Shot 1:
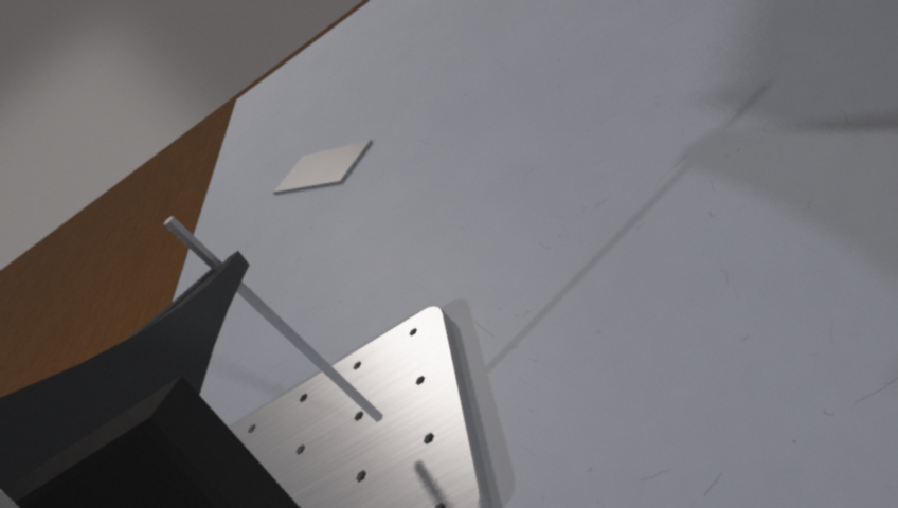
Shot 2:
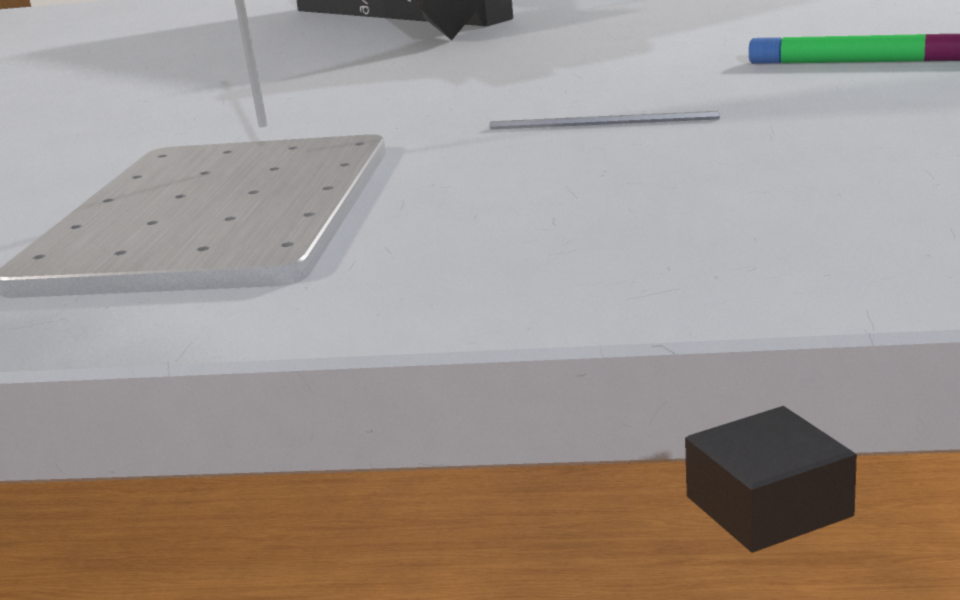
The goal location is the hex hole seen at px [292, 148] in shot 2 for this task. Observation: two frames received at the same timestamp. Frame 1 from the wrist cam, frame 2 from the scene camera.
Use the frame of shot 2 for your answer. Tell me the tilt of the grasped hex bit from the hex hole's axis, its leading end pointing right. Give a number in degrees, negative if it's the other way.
1
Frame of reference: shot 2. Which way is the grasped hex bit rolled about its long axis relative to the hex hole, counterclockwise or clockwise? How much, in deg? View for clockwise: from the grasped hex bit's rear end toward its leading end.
Counterclockwise, 1°
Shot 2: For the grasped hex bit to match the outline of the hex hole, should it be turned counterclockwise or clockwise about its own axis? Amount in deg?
Clockwise, 1°
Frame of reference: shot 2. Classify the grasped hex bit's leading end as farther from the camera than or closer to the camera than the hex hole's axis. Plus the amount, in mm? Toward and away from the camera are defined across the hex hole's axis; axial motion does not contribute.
Closer, 7.2 mm
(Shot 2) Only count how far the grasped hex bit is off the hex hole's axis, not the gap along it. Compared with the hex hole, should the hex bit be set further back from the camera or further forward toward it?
Further back
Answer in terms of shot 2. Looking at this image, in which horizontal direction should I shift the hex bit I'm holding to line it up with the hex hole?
To the right.
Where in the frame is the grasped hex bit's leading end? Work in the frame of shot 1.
(379, 418)
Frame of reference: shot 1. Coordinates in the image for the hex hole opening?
(428, 438)
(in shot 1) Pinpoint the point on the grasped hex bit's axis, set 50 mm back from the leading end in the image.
(264, 310)
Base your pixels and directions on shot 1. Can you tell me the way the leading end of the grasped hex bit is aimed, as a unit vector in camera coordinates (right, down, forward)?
[0.53, 0.68, 0.51]
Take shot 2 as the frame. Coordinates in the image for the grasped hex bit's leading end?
(263, 126)
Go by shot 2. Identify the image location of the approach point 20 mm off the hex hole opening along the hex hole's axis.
(283, 91)
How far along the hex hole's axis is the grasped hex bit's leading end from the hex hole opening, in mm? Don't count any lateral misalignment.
10.8 mm
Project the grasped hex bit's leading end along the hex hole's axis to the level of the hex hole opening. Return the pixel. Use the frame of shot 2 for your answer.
(268, 157)
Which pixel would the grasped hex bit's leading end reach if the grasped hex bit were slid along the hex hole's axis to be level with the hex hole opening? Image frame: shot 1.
(400, 436)
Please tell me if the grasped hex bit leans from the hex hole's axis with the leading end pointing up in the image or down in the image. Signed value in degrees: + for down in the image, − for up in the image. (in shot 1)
1
